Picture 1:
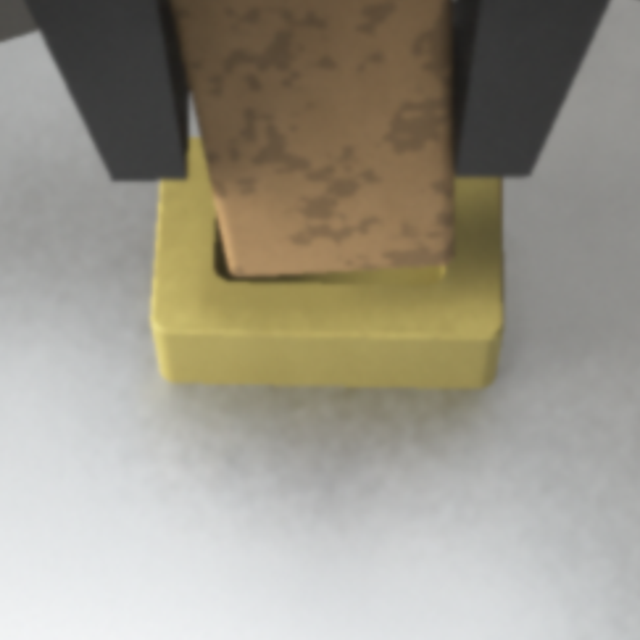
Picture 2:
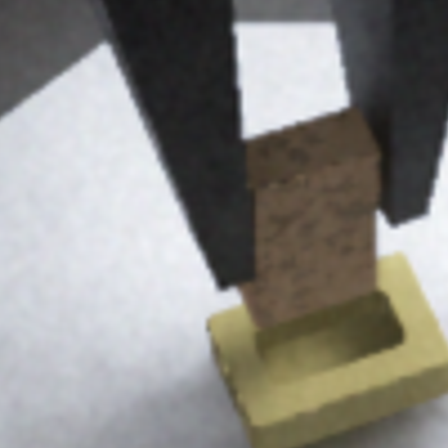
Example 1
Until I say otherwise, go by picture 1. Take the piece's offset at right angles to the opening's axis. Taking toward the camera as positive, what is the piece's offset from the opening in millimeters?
5.5 mm
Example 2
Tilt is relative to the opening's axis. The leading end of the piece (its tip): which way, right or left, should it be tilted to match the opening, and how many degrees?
Left, 4°
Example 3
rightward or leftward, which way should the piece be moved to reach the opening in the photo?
leftward
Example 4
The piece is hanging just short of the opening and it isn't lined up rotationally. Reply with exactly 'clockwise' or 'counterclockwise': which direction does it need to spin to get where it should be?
clockwise
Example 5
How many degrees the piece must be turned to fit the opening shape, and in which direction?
2° clockwise
